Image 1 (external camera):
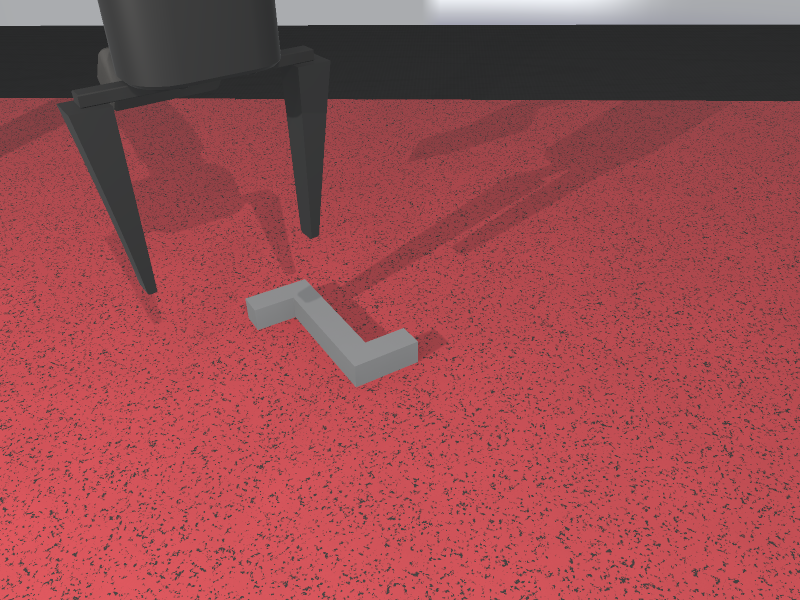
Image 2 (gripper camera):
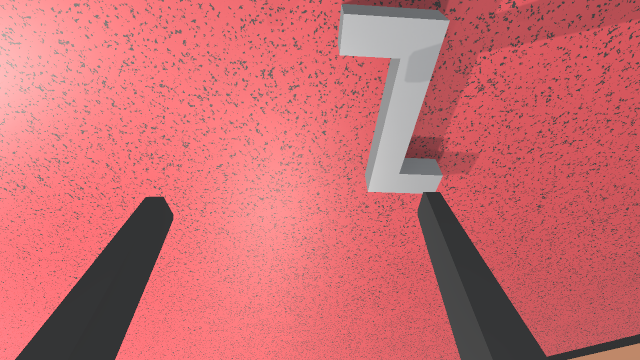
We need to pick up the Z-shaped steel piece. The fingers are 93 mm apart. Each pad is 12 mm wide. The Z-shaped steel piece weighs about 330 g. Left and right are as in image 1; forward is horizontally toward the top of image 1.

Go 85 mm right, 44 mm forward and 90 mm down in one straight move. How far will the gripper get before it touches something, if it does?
About 112 mm
